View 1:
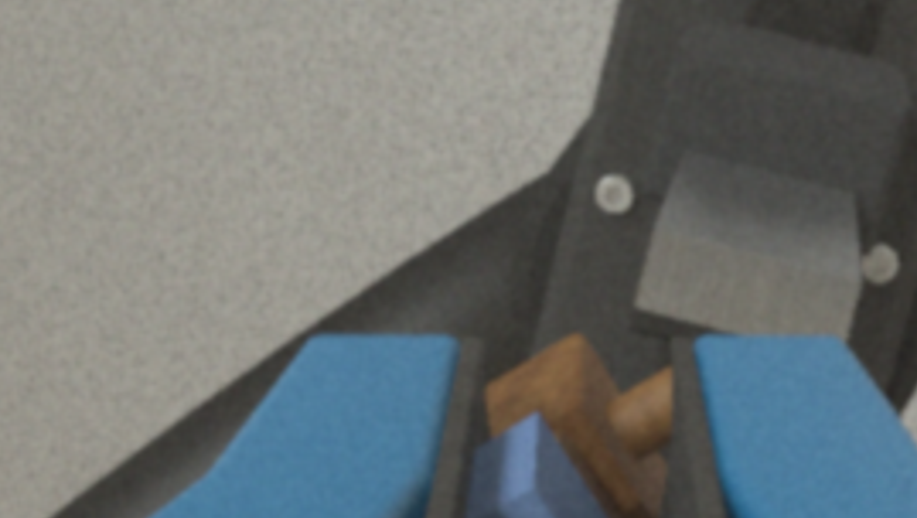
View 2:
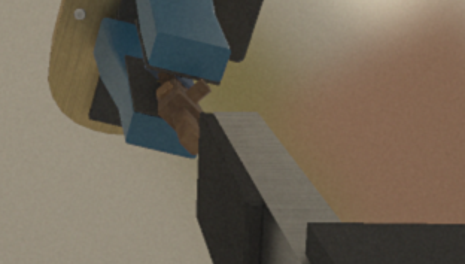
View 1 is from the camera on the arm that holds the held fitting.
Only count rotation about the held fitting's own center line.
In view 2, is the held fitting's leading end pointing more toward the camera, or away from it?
toward

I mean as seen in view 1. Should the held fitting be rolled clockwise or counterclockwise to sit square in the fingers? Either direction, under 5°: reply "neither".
clockwise
